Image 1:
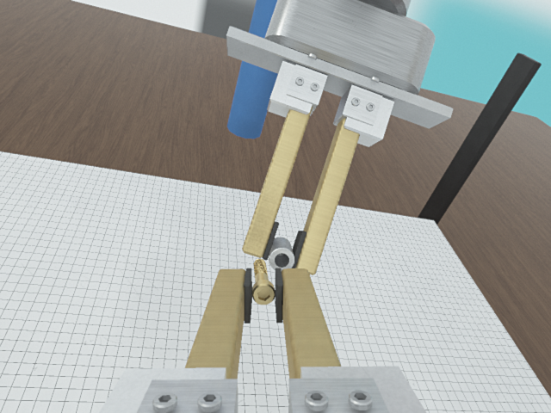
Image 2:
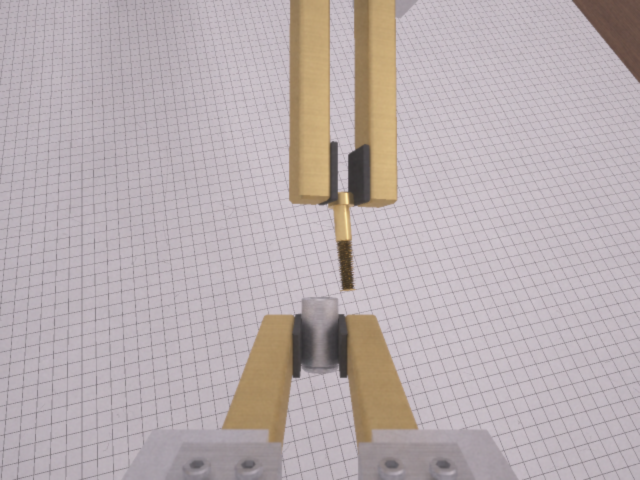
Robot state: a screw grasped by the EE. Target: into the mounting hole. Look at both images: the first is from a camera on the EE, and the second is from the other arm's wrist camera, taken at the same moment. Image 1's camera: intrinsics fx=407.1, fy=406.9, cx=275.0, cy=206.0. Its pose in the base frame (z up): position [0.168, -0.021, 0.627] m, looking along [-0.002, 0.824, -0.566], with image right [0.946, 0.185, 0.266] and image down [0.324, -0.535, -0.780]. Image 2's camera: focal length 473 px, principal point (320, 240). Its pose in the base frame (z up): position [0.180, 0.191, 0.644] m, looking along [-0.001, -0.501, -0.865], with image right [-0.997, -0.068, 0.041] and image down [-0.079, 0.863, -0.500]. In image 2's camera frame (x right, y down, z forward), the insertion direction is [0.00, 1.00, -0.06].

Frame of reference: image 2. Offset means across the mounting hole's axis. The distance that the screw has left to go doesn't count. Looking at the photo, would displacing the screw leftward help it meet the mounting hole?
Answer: Yes

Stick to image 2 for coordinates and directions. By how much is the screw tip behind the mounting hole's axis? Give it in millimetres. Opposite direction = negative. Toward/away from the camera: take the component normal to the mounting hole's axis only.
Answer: 5

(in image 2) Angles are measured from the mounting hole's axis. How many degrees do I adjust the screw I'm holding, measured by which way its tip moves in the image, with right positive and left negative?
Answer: -4°

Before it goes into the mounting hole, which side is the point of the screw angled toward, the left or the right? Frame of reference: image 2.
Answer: It's angled toward the right.
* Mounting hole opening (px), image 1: (281, 260)
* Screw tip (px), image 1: (259, 264)
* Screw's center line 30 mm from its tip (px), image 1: (263, 290)
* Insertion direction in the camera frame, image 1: [-0.03, -0.16, 0.99]
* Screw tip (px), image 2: (348, 290)
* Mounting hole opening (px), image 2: (319, 297)
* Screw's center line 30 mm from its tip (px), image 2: (341, 205)
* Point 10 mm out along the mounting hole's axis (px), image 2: (319, 268)
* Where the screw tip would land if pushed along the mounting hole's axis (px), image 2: (348, 297)
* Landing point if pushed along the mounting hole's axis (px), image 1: (259, 262)

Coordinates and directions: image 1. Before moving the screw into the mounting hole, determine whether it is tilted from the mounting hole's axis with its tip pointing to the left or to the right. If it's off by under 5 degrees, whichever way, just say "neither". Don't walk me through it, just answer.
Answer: neither

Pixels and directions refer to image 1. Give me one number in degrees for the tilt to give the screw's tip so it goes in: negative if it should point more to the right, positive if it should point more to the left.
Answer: -3°
